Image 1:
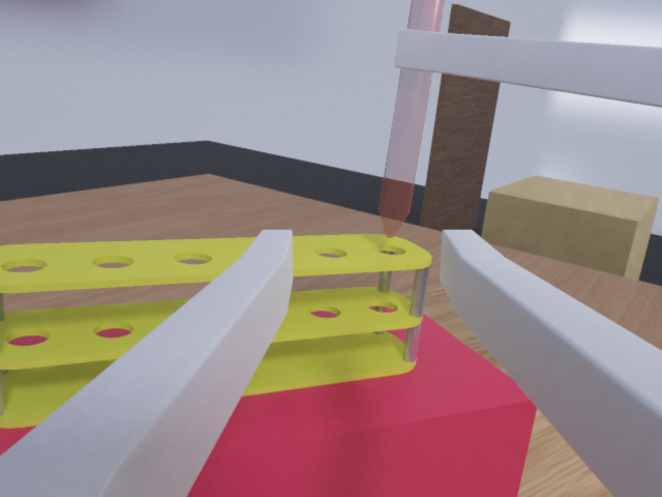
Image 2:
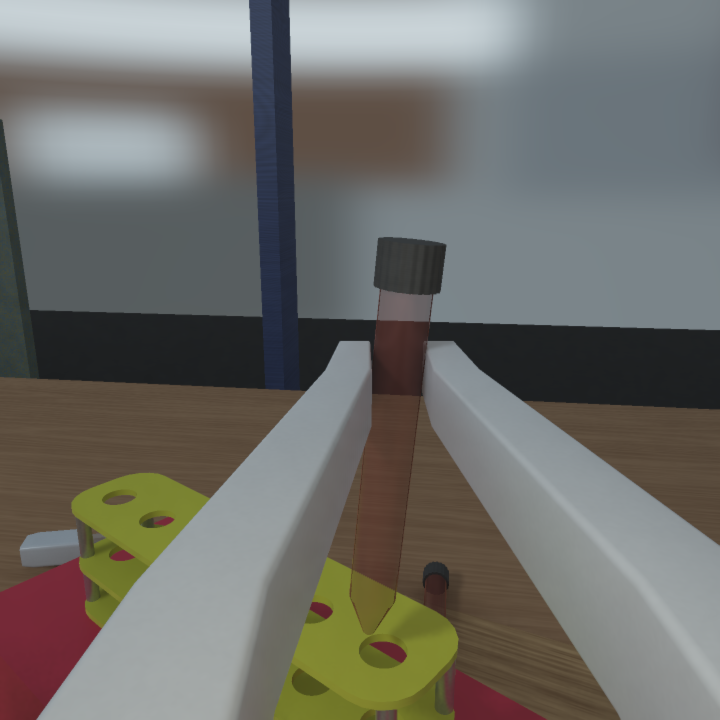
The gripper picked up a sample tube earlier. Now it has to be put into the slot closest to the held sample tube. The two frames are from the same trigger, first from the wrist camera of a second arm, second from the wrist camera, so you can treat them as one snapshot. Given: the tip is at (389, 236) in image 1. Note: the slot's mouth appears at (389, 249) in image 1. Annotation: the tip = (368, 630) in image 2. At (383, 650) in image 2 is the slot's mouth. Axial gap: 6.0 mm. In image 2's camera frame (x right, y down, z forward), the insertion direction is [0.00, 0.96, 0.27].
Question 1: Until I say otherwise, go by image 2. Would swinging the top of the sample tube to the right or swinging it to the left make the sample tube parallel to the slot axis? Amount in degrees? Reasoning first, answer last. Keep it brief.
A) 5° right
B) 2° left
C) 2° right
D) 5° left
Tip at (368, 630)
50 mm back along its center line: (389, 440)
If it were straight, that would be at (369, 439)
The difference has a component of 20.5 px to the right
At about 4.52 px/mm, that's 20.5 / 4.52 = 4.5 mm
Its top leans asin(4.5 / 50) = 5° that way, so its tip points to the left
=> D
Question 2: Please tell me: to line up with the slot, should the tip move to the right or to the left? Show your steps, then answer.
Tip at (368, 630), slot at (383, 650)
Gap along the axis ≈ 6.0 mm
Pushed straight in, it lands at (368, 651)
Its miss has a component of 14.8 px to the left
Scale that way ≈ 4.08 px/mm
Offset = 14.8 / 4.08 = 3.6 mm
=> Right
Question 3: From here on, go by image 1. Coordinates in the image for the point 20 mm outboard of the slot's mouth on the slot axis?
(396, 197)
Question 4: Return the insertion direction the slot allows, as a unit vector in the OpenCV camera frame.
[-0.10, 0.95, 0.29]
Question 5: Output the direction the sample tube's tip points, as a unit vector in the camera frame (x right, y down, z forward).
[-0.14, 0.97, 0.21]
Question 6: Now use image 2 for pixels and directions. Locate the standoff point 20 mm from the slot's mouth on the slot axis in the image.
(384, 579)
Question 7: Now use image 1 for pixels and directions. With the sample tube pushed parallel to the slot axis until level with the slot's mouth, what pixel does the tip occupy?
(387, 252)
